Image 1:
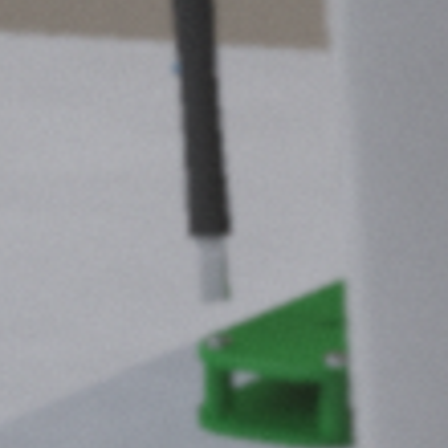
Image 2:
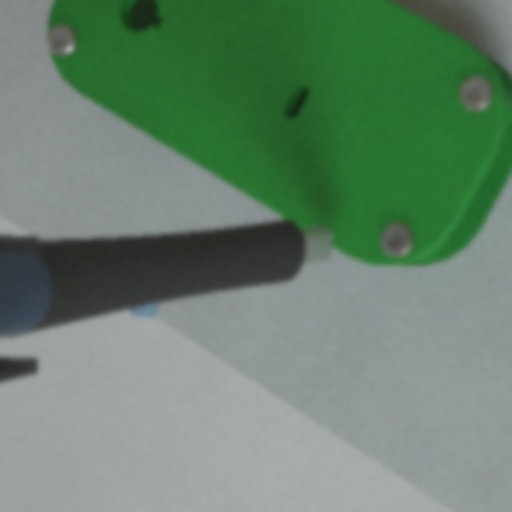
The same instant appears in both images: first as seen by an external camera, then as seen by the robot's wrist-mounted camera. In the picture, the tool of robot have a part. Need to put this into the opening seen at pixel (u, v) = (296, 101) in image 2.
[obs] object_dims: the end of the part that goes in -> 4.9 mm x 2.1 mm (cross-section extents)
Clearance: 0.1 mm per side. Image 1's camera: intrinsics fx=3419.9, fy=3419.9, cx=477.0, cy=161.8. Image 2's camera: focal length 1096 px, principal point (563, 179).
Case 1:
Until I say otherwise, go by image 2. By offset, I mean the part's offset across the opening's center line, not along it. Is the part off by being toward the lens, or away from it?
Toward the lens, 10.6 mm.
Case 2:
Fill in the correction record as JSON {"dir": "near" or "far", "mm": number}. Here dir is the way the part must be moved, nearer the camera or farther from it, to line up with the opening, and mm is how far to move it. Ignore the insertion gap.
{"dir": "far", "mm": 10.6}
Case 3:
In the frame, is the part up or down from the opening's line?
It's down from the line in the frame.
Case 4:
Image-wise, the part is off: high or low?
Low
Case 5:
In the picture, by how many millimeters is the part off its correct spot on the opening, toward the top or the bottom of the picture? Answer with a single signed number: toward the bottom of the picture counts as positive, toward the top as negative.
+17.8 mm
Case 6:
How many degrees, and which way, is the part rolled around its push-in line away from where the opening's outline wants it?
23° counterclockwise.
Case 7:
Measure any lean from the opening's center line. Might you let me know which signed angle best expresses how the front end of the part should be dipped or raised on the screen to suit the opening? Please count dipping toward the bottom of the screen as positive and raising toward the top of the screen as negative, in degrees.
+4°
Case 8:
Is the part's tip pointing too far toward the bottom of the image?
No
